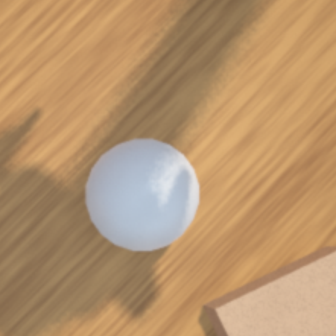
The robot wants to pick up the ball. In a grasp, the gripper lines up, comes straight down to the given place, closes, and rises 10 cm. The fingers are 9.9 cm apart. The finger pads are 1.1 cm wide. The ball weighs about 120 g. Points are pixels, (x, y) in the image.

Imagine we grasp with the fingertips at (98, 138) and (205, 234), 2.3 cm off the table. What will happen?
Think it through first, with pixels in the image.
Way in: clear.
The fingers overlap it by 4.9 cm from their tips.
Width at the pads: 7.0 cm
Once gripped, the pads press on it about 10° from head-on.
Weight: about 120 g
Center of mass: (141, 195), 1.3 cm horizontally from the middle of where it's gripped
The pads can hold that.
Answer: It's held firmly, and lifts cleanly.
